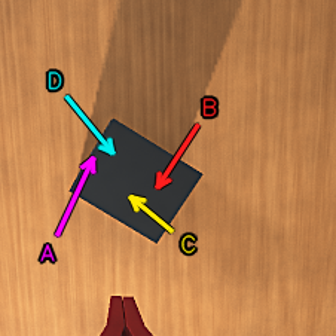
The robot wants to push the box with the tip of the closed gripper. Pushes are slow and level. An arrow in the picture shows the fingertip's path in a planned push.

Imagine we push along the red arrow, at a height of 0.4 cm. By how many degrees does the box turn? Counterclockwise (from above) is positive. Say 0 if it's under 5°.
-46
